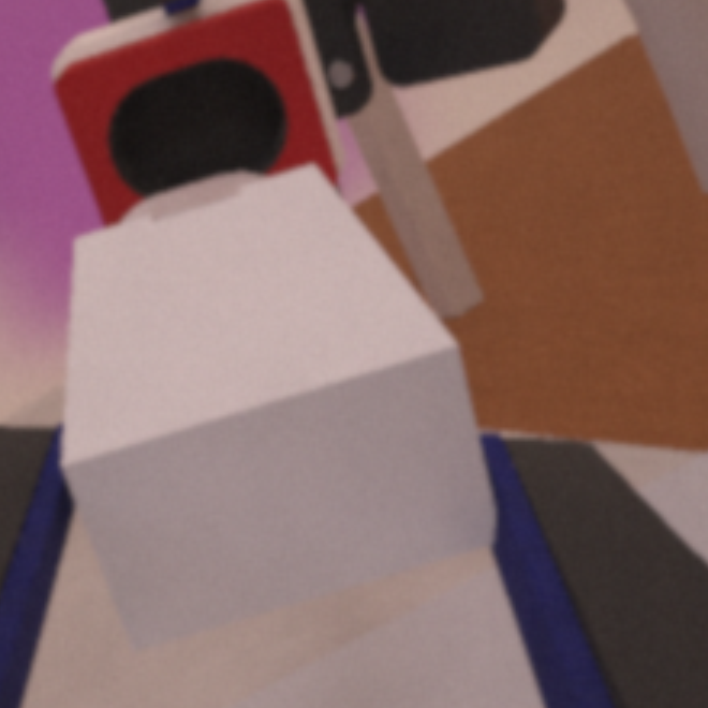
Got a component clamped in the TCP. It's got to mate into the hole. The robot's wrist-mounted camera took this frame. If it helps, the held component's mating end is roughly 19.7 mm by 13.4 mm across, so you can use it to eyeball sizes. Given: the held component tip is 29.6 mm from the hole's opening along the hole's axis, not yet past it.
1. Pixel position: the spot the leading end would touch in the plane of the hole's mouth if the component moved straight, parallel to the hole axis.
[216, 176]
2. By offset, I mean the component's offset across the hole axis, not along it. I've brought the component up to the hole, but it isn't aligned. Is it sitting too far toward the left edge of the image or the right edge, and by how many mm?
The right edge, 2.2 mm
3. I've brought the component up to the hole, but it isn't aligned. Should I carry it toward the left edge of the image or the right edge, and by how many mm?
The left edge, 2.2 mm
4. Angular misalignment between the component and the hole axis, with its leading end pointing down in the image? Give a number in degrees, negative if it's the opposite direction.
2
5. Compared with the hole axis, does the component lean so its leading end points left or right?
Left
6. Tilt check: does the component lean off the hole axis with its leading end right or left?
Left
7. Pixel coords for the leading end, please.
[207, 246]
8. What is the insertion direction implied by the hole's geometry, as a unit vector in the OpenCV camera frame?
[0.03, -0.42, 0.91]
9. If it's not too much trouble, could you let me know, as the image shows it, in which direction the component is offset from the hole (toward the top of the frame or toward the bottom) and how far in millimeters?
Toward the bottom of the frame, 5.2 mm
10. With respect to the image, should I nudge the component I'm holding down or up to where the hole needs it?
up
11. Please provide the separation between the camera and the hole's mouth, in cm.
15.6 cm
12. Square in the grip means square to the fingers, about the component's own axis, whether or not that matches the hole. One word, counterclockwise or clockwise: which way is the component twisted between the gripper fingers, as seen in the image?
counterclockwise
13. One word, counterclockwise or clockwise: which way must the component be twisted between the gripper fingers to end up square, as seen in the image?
clockwise
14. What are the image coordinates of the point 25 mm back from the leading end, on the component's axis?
[232, 325]
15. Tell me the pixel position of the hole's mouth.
[197, 133]
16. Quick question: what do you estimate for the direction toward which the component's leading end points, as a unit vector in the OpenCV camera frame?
[-0.09, -0.39, 0.92]
